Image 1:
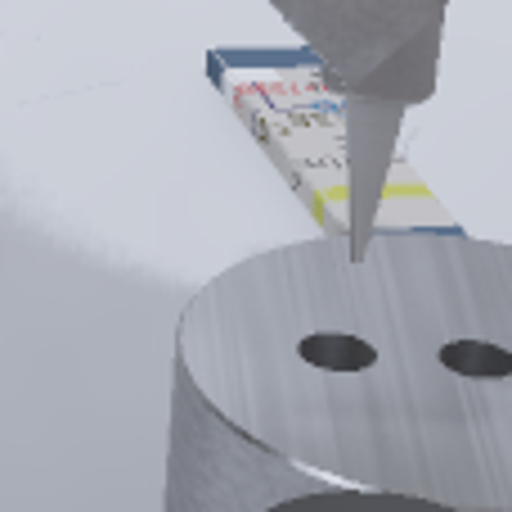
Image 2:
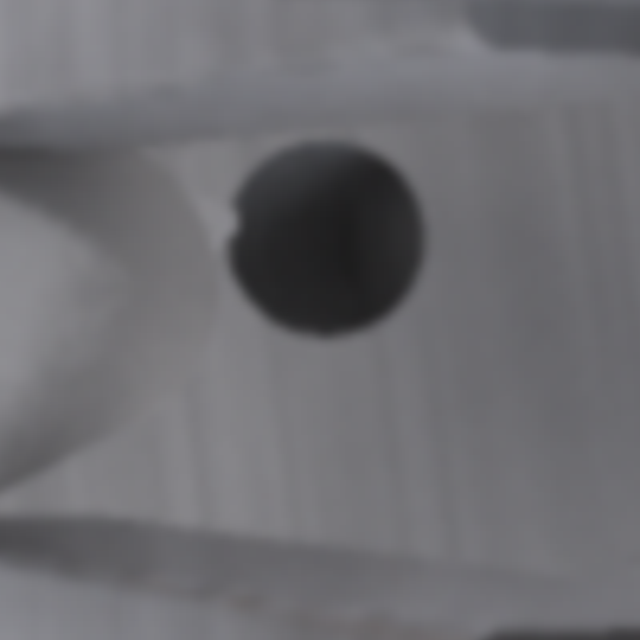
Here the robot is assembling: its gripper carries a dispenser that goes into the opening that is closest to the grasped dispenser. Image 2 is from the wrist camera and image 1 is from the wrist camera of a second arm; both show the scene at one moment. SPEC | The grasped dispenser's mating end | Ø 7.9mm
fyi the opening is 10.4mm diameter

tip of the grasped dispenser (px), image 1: x=356, y=261
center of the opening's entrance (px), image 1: x=337, y=352
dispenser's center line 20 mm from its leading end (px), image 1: x=376, y=97
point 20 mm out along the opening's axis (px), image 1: x=354, y=204
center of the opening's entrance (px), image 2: x=323, y=238
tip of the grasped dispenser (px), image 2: x=222, y=219
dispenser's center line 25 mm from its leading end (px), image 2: x=31, y=291
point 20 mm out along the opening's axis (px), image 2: x=196, y=226
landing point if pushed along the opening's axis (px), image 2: x=302, y=228
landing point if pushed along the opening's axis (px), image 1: x=345, y=355
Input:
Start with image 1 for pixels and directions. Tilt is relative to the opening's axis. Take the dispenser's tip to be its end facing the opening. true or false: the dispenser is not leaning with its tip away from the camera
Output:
true
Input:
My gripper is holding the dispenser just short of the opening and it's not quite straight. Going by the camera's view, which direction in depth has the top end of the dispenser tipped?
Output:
Away from the camera
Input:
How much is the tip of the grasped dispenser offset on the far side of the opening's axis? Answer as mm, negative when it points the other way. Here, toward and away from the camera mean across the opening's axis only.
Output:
-0.5
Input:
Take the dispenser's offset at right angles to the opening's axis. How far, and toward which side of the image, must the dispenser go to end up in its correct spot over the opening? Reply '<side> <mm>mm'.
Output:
left 1.1mm
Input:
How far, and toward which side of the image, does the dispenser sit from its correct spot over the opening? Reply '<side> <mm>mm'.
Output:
right 1.1mm
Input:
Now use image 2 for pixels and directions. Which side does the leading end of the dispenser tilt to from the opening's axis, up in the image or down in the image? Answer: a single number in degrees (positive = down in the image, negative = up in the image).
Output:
-9
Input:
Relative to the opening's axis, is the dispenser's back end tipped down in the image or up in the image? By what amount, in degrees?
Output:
down, 9°
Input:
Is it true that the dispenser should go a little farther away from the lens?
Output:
No
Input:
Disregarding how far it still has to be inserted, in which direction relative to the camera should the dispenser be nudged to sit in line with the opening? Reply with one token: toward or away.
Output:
toward
